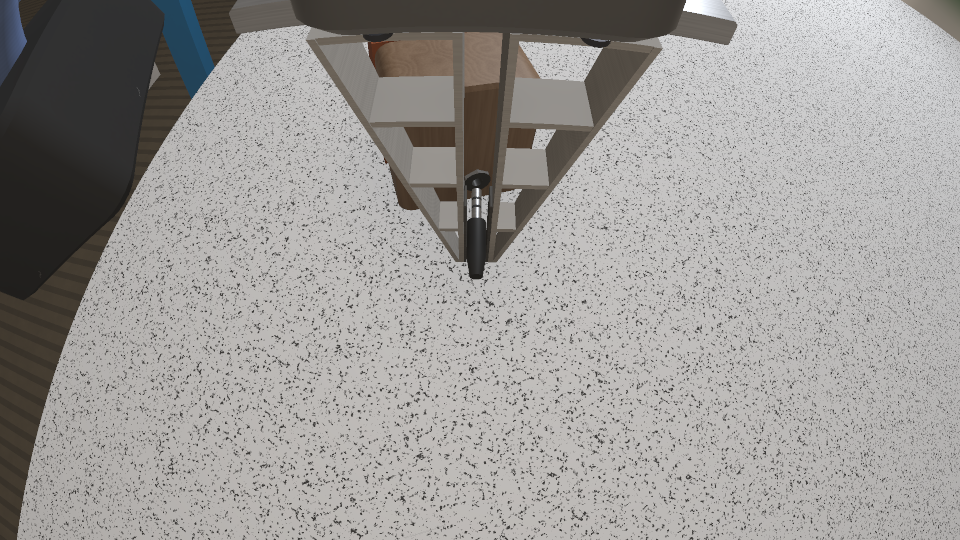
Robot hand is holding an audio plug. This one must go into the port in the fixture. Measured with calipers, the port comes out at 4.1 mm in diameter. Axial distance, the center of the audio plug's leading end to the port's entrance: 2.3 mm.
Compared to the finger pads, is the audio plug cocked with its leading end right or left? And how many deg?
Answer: 0 degrees
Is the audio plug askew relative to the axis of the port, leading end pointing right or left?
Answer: right
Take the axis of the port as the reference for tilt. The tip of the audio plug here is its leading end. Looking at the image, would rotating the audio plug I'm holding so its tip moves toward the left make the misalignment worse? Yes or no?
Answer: No
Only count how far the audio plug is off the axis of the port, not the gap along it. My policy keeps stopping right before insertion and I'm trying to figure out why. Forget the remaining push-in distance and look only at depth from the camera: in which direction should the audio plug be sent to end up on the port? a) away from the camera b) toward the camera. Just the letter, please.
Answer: b
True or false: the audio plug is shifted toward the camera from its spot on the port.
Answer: False
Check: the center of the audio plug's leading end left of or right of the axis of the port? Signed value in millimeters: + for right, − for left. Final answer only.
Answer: -1.2
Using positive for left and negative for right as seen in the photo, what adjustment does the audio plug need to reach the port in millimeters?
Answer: -1.2 mm
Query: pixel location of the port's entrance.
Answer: (477, 182)
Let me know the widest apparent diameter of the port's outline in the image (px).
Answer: 11
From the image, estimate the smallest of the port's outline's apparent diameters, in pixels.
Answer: 7
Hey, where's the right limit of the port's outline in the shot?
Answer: (482, 180)
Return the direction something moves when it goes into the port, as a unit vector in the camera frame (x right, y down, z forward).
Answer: [-0.29, -0.85, 0.44]
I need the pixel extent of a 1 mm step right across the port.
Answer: 2.8
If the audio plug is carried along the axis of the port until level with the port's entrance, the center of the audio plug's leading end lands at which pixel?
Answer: (474, 185)
